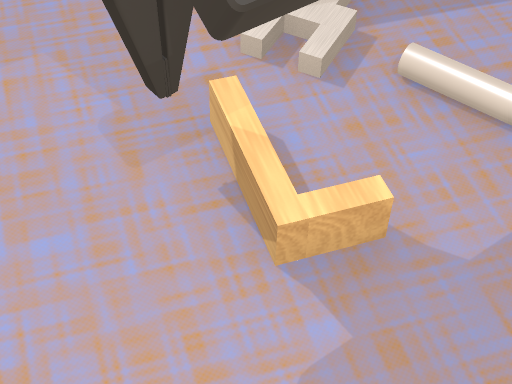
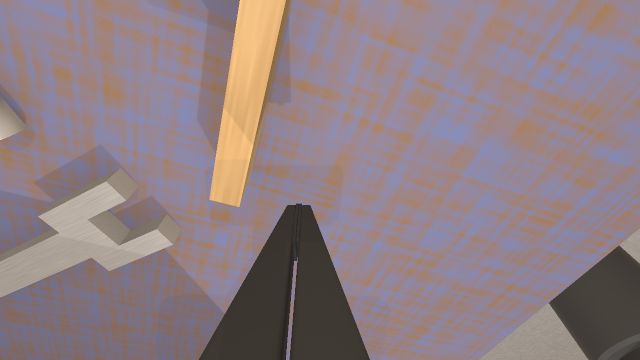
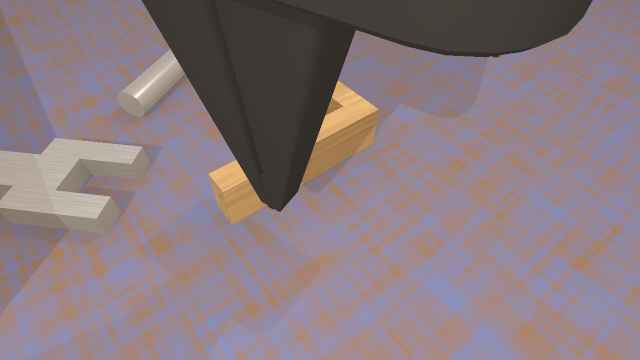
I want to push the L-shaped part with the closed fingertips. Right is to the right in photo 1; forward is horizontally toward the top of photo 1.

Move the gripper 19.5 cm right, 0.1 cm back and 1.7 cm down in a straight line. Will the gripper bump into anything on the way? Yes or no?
No
